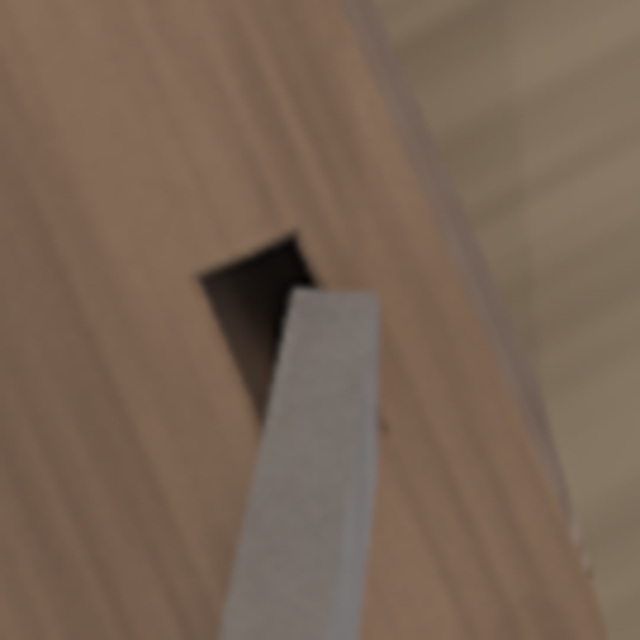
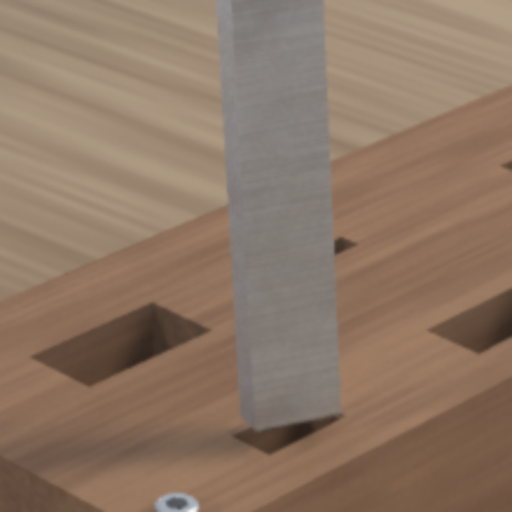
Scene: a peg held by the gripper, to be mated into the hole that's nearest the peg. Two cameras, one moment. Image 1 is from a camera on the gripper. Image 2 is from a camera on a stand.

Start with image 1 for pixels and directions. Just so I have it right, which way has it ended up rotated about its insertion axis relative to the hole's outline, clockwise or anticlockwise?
Clockwise
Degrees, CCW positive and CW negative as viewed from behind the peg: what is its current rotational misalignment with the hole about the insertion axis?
-24°
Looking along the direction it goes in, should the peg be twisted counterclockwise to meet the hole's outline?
Yes.
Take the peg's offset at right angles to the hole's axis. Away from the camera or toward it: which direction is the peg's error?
Away from the camera.
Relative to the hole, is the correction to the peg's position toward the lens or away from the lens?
Toward the lens
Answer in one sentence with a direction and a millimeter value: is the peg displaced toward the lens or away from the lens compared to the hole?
It is displaced 0.8 mm away from the lens.
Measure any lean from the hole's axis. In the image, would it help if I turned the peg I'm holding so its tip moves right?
No
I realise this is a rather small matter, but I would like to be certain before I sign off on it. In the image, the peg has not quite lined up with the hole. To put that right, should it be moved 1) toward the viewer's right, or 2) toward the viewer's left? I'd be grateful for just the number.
2
